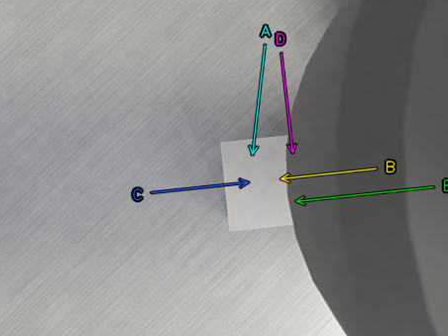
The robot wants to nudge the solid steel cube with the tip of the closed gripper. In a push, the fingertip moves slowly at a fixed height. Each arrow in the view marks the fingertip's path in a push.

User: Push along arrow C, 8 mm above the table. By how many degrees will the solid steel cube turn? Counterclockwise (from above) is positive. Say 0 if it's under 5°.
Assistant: 0
